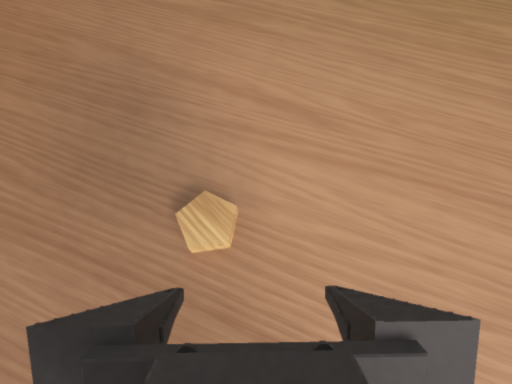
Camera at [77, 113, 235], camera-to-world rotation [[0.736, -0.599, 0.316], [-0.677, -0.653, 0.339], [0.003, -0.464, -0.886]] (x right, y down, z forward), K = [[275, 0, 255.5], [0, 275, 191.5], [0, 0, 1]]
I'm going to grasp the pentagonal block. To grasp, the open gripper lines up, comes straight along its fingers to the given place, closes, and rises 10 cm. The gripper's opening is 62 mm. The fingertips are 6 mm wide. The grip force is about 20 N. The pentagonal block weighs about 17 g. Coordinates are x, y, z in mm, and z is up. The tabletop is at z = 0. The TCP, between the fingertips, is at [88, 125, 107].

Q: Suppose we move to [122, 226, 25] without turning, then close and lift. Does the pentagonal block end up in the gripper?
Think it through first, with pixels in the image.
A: Open fingertips: [169, 187] and [240, 187]
Their height above the table: 25 mm
Way in: clear.
Between the pads: nothing. They close 15 mm to the side of it.
Answer: No

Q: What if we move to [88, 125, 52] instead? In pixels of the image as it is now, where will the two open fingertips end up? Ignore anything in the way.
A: [204, 305] and [304, 304]

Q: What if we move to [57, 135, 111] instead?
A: [104, 328] and [258, 326]

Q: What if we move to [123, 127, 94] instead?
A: [242, 246] and [359, 245]

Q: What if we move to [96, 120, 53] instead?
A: [218, 302] and [318, 301]

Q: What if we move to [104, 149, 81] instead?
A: [192, 247] and [300, 245]
